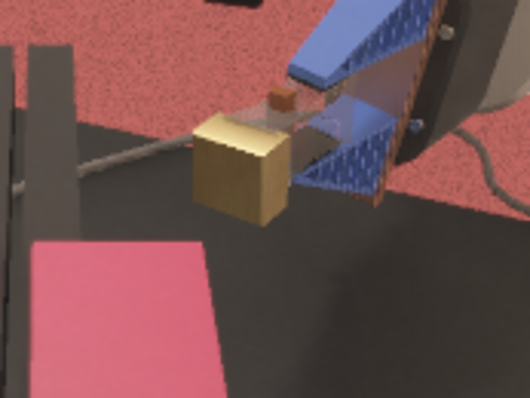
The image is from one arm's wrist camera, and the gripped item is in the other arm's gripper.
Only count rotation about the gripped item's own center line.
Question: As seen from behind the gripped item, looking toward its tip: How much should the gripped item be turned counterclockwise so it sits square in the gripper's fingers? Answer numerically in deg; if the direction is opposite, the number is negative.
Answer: 9

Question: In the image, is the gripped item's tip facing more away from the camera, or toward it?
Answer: Toward

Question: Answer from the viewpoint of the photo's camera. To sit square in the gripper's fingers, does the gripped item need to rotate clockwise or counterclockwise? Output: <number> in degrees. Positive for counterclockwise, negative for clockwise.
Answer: -9

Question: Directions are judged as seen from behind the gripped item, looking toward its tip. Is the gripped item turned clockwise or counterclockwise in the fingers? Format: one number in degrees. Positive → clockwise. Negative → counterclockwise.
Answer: 9

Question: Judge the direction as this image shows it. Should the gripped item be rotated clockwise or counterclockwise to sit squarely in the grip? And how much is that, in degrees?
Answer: Clockwise, 9°
